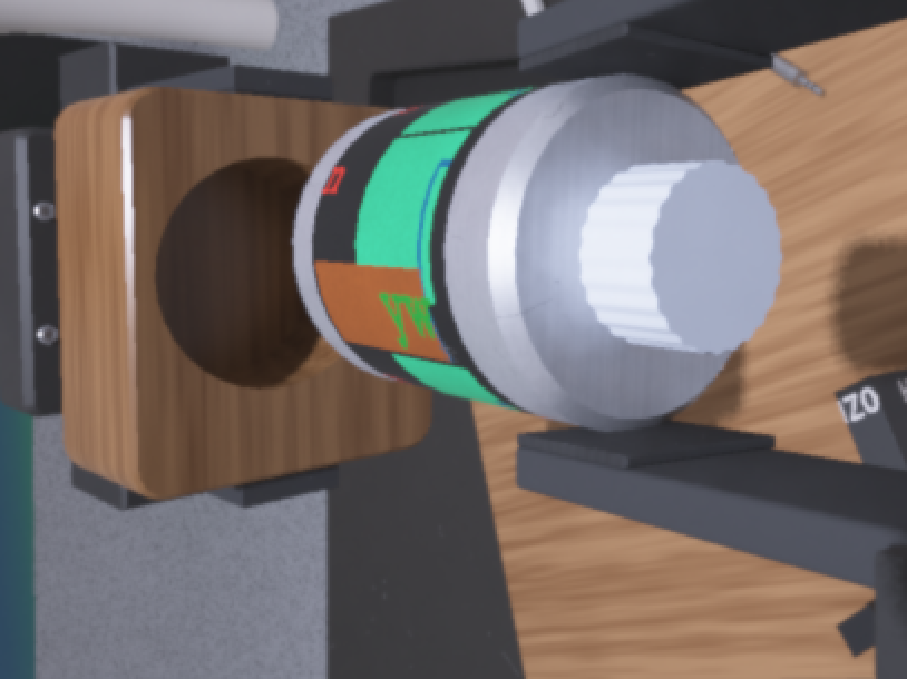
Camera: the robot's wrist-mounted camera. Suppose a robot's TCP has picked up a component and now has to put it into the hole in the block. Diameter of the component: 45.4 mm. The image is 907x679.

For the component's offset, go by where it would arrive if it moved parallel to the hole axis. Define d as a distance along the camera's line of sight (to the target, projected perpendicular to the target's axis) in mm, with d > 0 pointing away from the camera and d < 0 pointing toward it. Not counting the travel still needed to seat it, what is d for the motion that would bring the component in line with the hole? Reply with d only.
6.6

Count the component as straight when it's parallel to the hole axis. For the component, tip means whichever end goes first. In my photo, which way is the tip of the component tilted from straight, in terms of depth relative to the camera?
Away from the camera

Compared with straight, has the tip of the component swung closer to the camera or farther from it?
farther

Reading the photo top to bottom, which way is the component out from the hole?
Toward the top

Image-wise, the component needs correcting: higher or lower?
Lower

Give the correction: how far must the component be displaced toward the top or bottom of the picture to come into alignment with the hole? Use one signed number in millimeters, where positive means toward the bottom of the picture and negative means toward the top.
+6.6 mm
